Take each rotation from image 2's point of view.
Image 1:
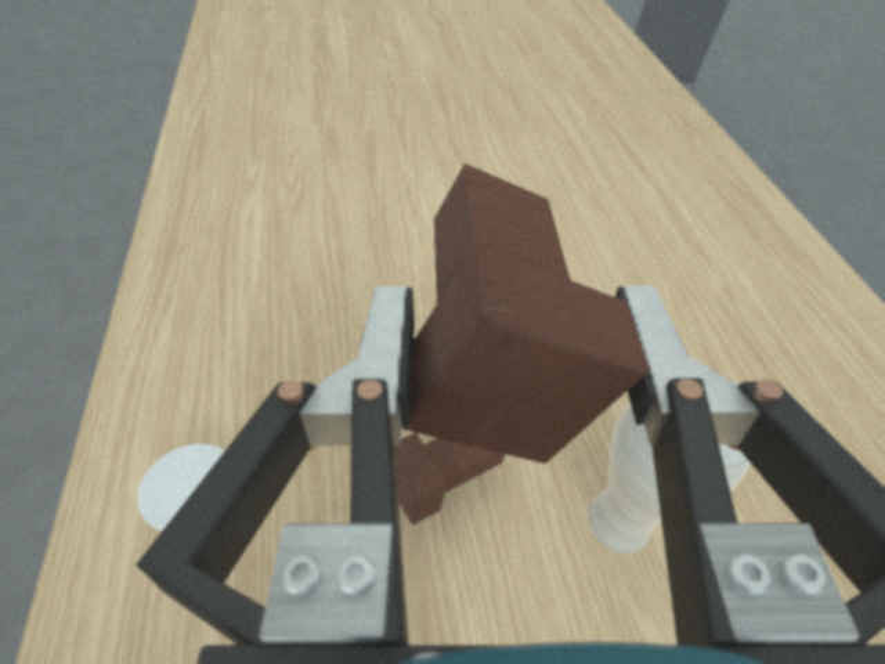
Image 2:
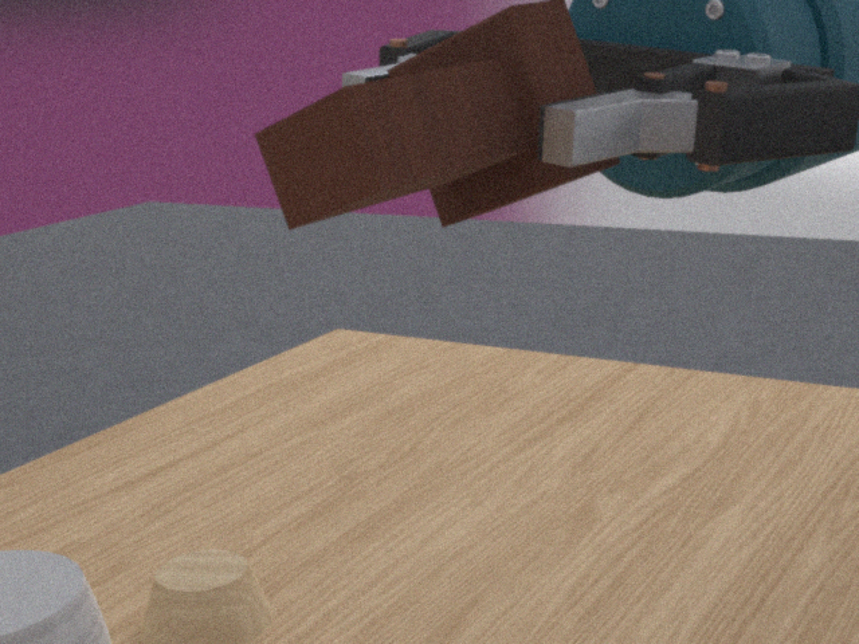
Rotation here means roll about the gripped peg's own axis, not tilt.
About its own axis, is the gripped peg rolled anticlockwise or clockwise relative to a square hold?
Anticlockwise
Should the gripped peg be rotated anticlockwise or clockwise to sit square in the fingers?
Clockwise
